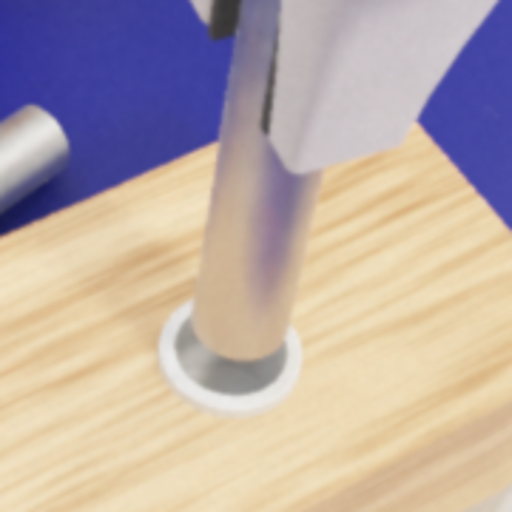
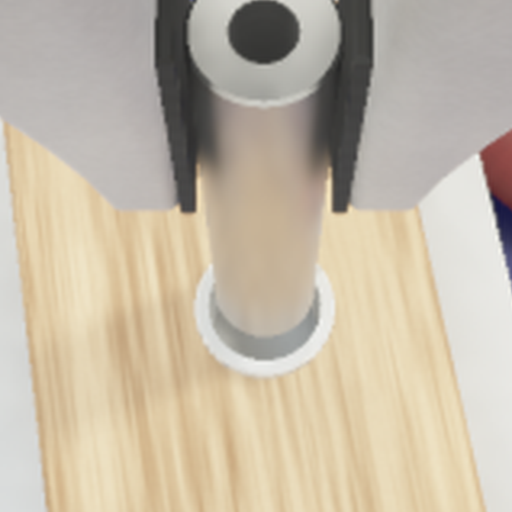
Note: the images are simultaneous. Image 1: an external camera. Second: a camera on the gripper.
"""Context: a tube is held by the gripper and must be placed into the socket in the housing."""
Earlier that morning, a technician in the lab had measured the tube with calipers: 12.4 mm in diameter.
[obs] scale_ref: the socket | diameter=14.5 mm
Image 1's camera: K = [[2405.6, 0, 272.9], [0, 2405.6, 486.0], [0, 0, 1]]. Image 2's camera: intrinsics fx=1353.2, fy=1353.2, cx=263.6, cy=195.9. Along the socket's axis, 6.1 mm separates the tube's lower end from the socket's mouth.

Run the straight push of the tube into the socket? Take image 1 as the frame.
Yes. It's lined up and straight, so push it straight in.
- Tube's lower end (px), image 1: (240, 319)
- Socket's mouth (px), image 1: (231, 348)
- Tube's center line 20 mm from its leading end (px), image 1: (259, 218)
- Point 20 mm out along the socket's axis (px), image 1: (249, 251)
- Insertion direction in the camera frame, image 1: [-0.13, 0.53, 0.84]
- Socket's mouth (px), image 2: (264, 305)
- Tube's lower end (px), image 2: (264, 288)
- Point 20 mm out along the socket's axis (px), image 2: (264, 258)
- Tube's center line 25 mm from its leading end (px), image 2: (264, 222)
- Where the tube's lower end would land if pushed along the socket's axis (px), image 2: (264, 301)
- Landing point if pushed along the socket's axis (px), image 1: (234, 347)
